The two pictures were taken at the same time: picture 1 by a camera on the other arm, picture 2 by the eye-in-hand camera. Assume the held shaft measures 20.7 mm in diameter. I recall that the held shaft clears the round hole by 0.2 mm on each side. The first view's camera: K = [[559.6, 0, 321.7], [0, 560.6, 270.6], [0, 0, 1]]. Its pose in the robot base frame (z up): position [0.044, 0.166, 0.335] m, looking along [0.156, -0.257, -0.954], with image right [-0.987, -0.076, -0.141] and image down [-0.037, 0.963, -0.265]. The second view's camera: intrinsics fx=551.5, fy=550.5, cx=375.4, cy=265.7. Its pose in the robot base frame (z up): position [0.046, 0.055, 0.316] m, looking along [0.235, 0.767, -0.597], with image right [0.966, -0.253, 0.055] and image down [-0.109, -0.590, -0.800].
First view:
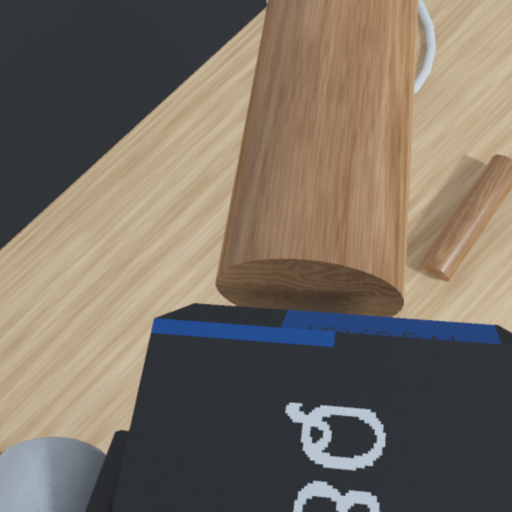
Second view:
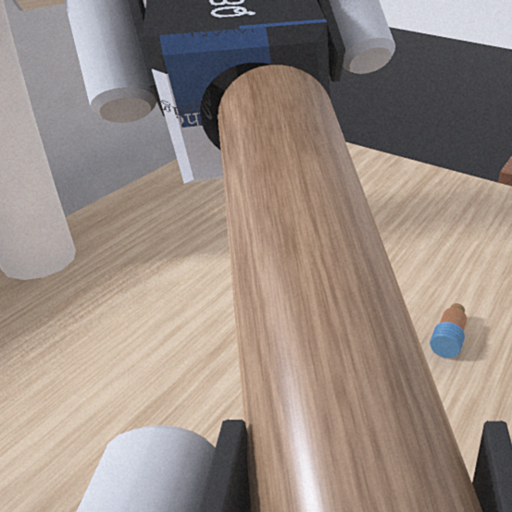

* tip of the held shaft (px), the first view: [309, 297]
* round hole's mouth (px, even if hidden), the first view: [334, 351]
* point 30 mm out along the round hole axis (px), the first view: [354, 125]
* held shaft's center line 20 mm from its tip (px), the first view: [327, 146]
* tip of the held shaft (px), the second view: [276, 119]
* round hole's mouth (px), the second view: [257, 115]
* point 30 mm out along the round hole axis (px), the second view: [276, 214]
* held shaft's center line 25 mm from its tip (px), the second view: [295, 203]
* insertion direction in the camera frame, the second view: [-0.24, -0.69, 0.68]
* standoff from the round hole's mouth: 5 mm
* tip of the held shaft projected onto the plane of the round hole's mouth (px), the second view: [273, 105]
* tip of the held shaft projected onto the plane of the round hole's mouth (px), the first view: [304, 344]
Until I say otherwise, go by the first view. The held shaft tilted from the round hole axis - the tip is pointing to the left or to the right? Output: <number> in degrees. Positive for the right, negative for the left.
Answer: 0
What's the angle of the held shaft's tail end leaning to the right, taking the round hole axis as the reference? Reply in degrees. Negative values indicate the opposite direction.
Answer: 0
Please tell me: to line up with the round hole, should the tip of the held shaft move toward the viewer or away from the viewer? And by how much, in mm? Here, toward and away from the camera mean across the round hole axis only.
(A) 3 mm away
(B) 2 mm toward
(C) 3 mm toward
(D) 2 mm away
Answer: D
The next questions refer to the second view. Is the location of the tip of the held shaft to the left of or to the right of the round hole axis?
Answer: right
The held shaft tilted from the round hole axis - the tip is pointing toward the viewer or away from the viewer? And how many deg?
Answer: 0 degrees
